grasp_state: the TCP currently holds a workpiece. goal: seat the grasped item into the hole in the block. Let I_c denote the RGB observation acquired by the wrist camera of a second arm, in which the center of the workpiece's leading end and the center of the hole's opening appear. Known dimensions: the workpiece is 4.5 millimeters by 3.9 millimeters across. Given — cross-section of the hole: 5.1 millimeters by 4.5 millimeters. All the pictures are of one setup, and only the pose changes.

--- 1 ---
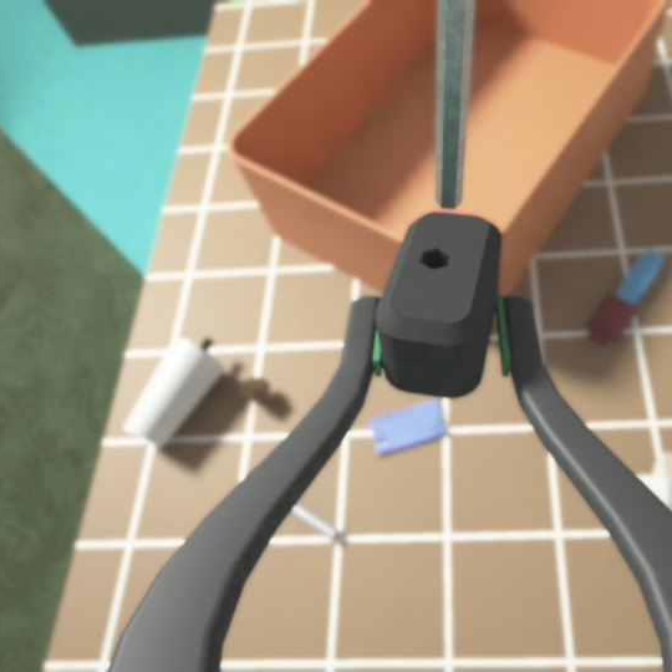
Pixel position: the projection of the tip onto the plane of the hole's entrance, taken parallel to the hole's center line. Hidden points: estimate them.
(449, 242)

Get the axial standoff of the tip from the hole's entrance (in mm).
8.1 mm

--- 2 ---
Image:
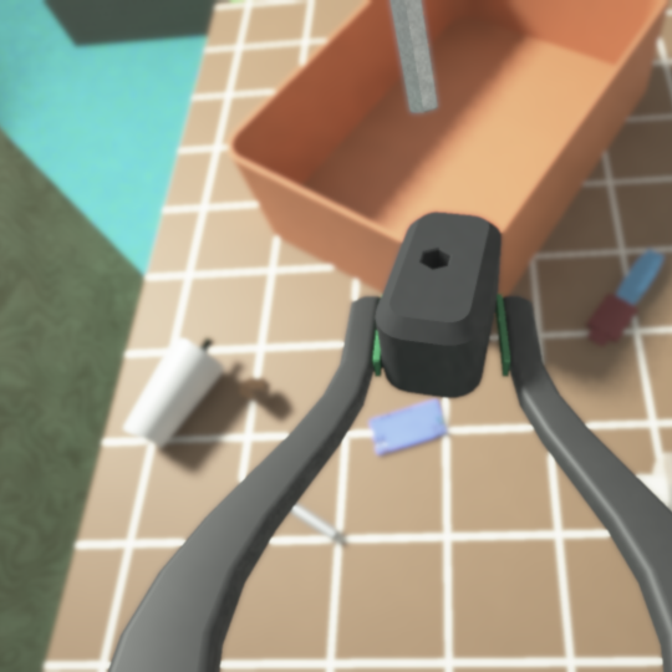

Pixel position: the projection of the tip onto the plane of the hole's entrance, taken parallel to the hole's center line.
(430, 244)

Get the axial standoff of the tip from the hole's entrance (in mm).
23.9 mm

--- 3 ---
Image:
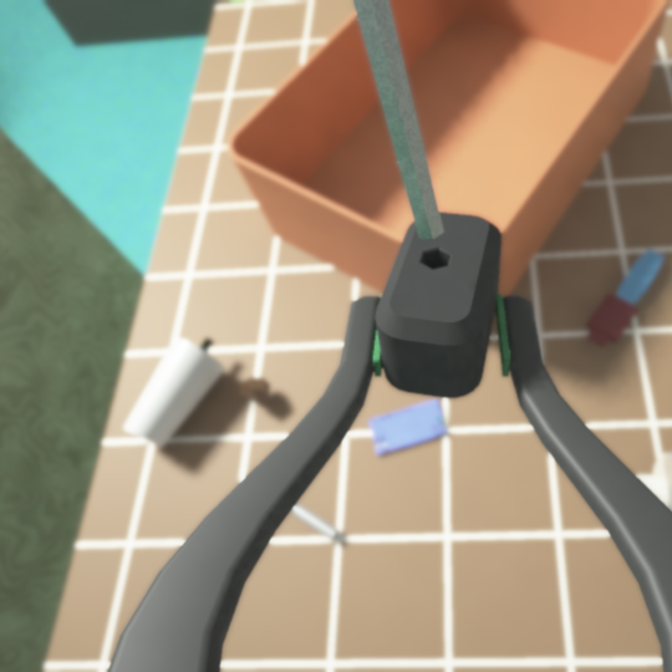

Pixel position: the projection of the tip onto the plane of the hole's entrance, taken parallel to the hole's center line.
(432, 272)

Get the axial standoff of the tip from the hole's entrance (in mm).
8.0 mm

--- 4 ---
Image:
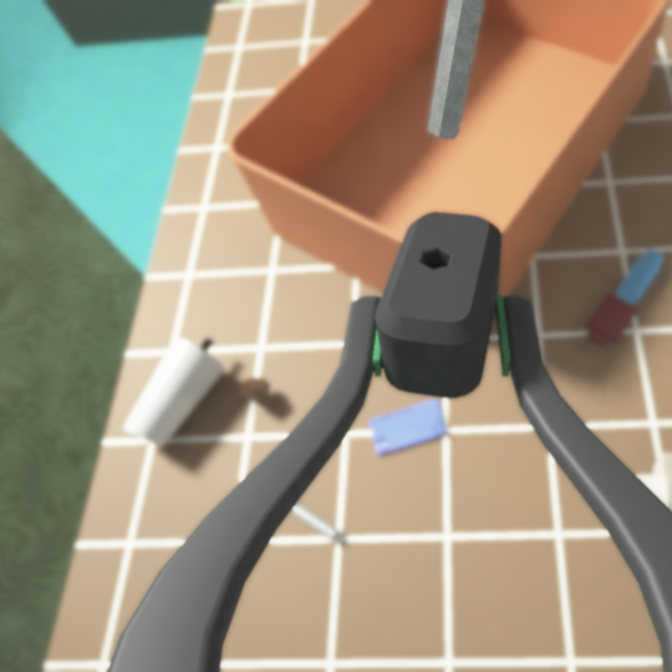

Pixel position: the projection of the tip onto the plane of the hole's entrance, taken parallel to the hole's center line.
(446, 264)

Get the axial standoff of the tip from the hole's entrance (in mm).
23.2 mm

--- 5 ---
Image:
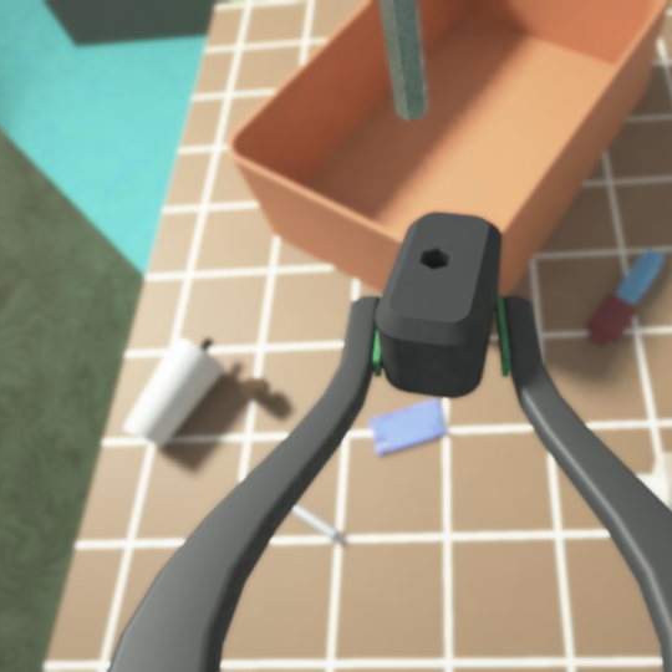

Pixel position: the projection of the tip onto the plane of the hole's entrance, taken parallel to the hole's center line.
(421, 258)

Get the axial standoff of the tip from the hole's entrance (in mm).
25.6 mm
